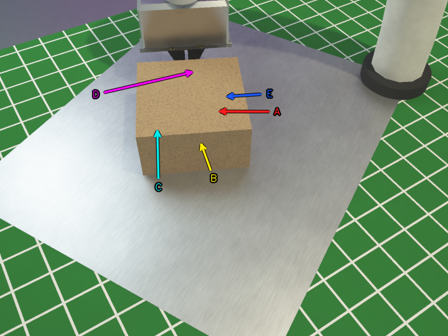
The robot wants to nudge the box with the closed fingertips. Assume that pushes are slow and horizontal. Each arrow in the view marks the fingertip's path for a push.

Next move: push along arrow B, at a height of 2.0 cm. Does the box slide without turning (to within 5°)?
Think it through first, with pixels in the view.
The push goes from [210, 169] to [201, 144].
In the view, it goes mostly up.
The center of mass is at [192, 113]. Projected to the push's height, it's at [192, 119].
The push's line passes through the center of mass.
Pushing up, through the center of mass, slides it with almost no turn.
Answer: Yes
